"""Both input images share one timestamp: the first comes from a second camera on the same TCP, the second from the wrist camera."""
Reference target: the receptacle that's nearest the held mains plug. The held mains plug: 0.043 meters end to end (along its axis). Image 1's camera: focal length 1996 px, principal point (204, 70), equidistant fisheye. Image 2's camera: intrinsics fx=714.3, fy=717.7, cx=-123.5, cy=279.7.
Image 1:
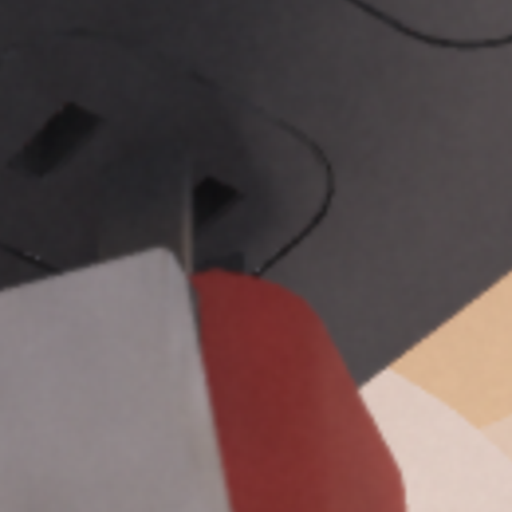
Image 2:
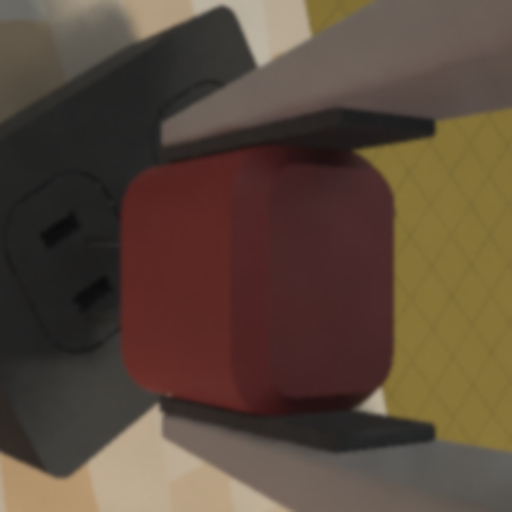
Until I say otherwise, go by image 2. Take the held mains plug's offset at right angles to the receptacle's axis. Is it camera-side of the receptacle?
No.
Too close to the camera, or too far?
Too far.
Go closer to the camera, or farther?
Closer.
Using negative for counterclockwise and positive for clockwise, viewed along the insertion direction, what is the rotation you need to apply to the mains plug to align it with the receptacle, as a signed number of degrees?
-31.3°
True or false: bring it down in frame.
False
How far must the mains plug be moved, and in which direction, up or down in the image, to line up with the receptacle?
2.9 mm up
